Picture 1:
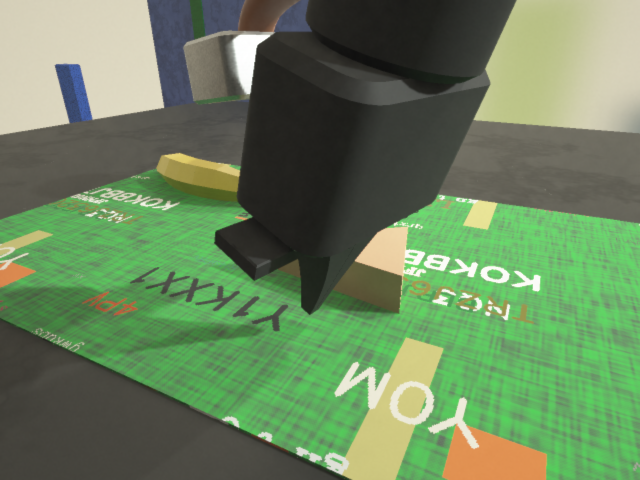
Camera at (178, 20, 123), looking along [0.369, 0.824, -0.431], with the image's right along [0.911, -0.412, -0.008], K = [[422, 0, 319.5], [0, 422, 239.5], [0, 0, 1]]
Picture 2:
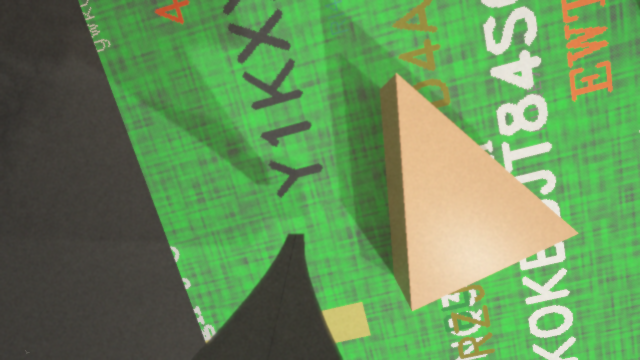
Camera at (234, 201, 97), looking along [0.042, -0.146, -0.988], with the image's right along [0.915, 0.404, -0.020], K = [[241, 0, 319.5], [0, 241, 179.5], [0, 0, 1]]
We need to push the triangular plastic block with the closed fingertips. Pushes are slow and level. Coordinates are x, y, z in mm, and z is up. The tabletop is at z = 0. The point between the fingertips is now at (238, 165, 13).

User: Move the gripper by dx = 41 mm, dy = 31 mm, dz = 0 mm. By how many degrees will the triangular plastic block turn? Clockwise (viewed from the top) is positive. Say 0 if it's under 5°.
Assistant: 0

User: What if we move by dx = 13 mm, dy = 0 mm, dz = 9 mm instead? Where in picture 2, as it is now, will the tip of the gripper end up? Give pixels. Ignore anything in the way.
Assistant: (329, 263)
